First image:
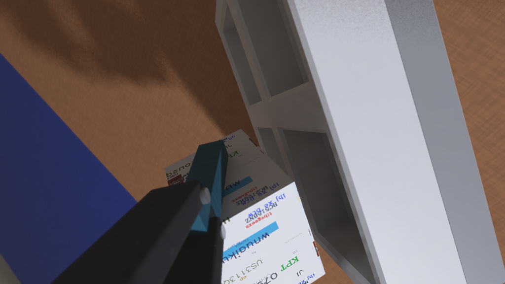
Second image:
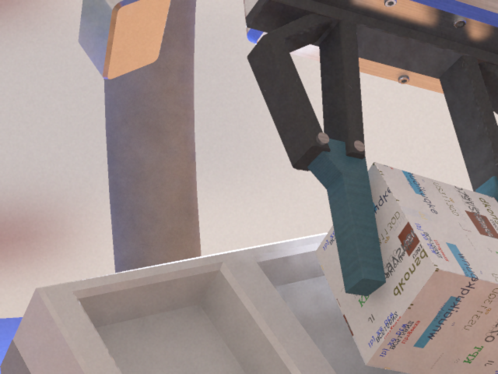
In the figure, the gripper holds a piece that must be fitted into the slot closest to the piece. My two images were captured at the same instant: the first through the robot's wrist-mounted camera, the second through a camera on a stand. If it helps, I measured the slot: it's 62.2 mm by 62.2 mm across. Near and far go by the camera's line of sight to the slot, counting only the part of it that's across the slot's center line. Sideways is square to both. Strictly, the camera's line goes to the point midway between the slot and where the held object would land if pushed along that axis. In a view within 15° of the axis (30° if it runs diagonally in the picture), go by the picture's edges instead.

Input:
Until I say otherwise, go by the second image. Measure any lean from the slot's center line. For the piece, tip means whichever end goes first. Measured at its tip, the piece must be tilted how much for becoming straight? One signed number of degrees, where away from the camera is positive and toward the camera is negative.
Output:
+8°

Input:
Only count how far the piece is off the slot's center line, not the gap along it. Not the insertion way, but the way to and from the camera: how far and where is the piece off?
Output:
8.5 mm too close to the camera

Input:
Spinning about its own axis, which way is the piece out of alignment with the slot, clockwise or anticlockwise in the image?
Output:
It's out clockwise.

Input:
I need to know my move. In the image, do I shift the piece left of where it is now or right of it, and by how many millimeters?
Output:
Left of it, 16.1 mm

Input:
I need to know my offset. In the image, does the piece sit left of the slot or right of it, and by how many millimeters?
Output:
Right of it, 16.1 mm

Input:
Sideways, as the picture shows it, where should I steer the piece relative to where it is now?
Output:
Further left
